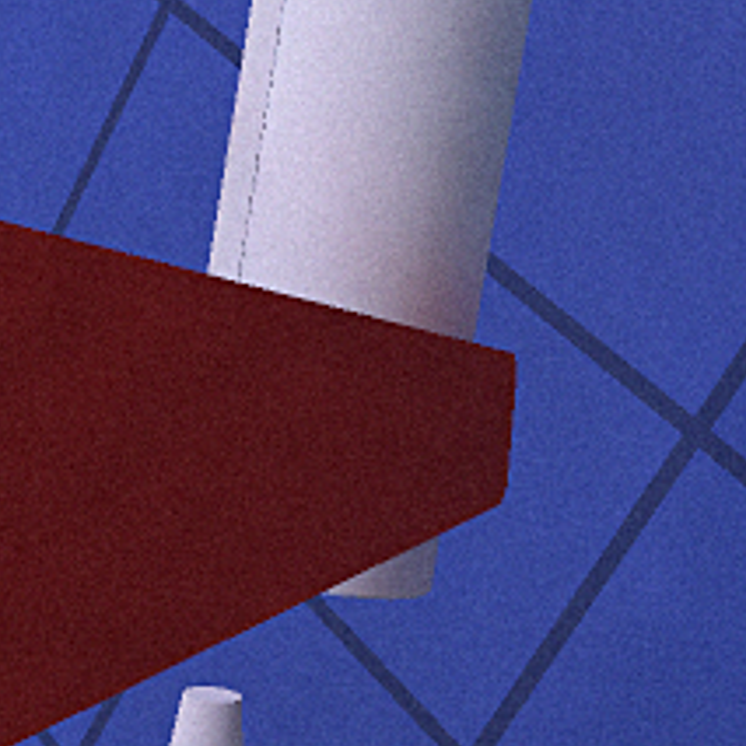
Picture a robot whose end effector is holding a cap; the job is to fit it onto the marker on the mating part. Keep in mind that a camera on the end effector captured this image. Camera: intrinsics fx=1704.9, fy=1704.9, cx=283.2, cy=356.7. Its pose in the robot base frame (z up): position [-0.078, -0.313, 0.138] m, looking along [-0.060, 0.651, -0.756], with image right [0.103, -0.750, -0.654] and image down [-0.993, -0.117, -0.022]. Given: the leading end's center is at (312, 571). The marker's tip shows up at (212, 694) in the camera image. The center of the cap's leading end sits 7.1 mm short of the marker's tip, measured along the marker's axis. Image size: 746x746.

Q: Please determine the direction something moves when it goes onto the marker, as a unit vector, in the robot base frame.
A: [-1.00, 0.00, 0.00]
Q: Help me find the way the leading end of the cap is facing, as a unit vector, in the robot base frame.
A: [-1.00, 0.04, 0.05]
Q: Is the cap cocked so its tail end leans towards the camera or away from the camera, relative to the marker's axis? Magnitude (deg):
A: Away, 0.8°
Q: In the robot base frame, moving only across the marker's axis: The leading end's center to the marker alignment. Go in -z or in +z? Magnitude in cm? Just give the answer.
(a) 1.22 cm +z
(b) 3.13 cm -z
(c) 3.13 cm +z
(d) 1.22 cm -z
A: a
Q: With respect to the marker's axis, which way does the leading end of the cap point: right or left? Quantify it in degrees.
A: Left, 3.5°
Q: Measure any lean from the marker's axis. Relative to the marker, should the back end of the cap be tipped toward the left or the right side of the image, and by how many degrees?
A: Toward the left side, 3.5 degrees
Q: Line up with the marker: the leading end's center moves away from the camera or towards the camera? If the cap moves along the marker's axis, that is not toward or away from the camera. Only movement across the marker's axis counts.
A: Towards
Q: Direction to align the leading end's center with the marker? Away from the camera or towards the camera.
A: Towards
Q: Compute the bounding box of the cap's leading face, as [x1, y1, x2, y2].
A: [195, 544, 430, 600]
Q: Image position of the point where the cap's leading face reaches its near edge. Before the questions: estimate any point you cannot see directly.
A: (313, 592)
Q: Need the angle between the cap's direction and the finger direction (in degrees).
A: 94.2°
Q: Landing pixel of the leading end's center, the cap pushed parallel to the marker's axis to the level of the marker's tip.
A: (302, 665)
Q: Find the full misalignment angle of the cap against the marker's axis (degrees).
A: 3.6°
